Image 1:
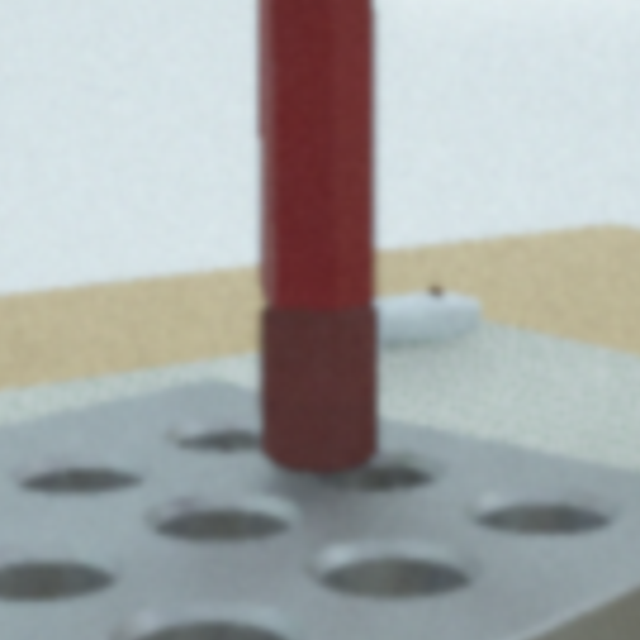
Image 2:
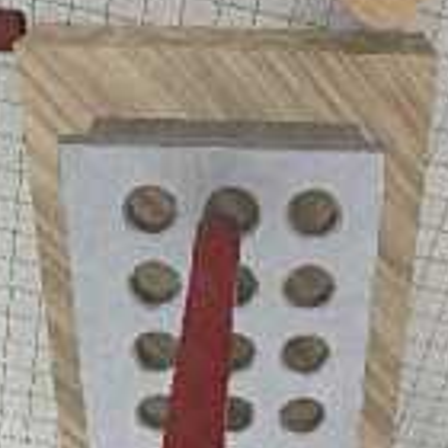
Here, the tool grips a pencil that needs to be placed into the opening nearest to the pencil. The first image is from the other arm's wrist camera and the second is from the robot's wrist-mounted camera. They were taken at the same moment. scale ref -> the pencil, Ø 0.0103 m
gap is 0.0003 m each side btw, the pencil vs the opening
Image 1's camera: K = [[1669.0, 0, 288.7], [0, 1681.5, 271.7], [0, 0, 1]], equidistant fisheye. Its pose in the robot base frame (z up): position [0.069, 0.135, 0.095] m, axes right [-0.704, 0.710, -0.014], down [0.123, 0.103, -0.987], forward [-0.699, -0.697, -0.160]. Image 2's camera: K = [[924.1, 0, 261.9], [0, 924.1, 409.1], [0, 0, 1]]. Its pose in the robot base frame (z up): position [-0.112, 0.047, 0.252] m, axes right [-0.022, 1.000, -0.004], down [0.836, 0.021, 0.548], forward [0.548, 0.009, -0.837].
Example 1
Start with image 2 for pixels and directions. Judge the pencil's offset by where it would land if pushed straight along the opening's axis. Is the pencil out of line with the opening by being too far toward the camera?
No
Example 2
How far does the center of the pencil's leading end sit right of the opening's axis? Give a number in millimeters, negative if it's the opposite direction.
-3
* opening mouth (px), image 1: x=375, y=469
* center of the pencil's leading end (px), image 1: x=319, y=461
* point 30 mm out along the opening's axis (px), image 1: x=373, y=120
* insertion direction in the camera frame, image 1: [0.01, 0.99, 0.16]
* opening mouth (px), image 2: x=232, y=214
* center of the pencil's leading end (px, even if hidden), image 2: x=218, y=232
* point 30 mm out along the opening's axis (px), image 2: x=227, y=271
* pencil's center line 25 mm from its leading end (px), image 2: x=213, y=280
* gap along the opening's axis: 1 mm
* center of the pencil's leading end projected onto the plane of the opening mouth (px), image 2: x=218, y=230
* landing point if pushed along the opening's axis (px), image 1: x=320, y=472
